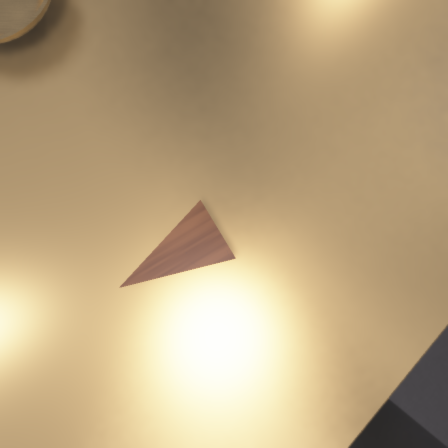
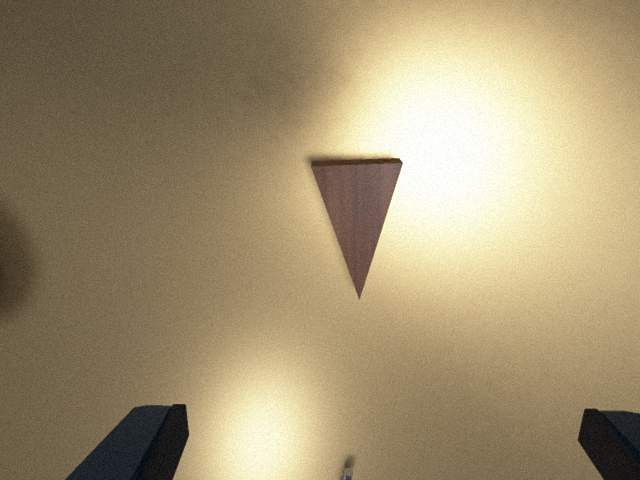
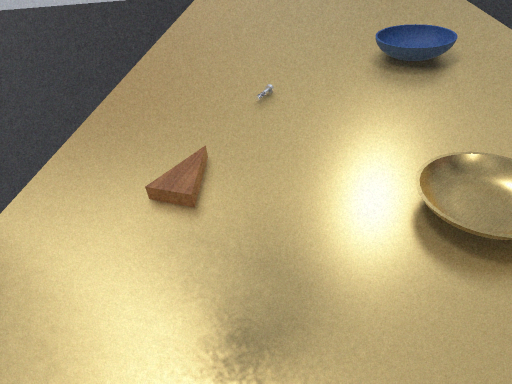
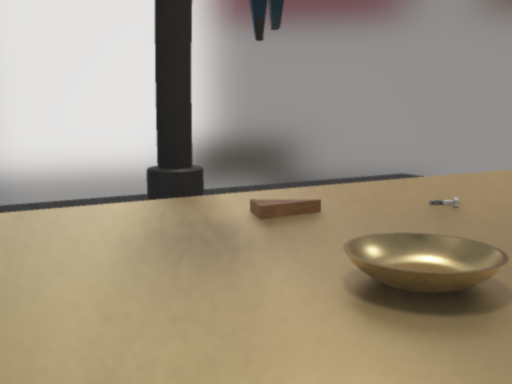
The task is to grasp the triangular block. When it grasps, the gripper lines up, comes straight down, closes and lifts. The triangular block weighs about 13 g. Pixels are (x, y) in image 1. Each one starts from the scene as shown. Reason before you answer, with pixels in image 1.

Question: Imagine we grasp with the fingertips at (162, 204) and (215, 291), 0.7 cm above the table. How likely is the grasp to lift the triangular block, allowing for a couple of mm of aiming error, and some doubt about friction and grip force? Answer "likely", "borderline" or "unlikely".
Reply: Way in: clear.
The fingers overlap it by 0.6 cm from their tips.
Width at the pads: 3.1 cm
Once gripped, the pads press on it about 15° from head-on.
Weight: about 13 g
Center of mass: (186, 248), 0.2 cm horizontally from the middle of where it's gripped
The pads can hold that.
Answer: likely

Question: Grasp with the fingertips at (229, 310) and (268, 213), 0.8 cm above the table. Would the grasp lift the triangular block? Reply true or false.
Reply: Way in: clear.
Between the pads: nothing. They close 0.5 cm to the side of it.
Answer: false
